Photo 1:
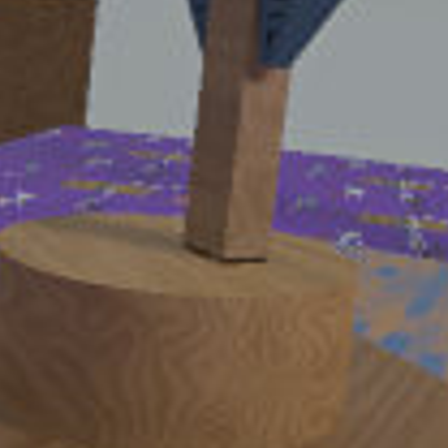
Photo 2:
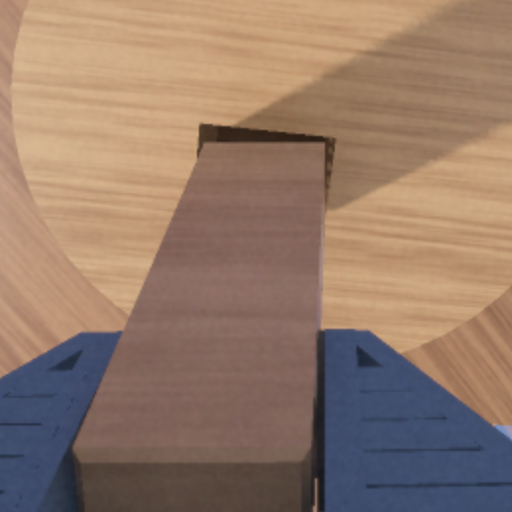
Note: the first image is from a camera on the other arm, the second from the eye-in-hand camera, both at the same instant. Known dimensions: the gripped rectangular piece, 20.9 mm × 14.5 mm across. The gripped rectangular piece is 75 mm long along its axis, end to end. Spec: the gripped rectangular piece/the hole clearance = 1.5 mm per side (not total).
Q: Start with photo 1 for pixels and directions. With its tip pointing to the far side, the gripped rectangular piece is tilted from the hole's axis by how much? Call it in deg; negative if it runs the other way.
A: +1
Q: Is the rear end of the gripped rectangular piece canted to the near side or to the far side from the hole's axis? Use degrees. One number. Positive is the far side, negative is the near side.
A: -1
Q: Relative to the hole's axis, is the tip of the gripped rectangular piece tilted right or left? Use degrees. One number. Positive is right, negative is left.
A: -1
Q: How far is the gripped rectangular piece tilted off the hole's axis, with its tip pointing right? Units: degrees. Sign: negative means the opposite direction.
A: -1
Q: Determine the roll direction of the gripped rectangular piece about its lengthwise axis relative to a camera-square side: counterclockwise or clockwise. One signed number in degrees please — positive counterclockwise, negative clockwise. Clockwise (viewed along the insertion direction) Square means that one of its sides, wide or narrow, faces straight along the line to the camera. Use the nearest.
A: +35
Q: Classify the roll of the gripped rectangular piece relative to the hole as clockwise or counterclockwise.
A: Counterclockwise
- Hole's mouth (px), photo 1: (224,253)
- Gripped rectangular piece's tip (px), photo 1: (224,251)
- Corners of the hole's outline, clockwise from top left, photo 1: (177,244), (232,243), (273,263), (215,264)
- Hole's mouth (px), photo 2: (263,176)
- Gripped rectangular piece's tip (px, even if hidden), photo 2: (266,179)
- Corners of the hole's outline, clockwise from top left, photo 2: (199,123), (336,137), (324,227), (191,214)
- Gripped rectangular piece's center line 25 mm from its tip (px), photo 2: (251,248)
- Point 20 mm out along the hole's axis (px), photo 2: (254,229)
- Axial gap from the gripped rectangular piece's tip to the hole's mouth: 0.4 mm
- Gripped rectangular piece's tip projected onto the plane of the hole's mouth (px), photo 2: (266,178)
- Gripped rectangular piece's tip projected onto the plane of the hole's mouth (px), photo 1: (224,253)
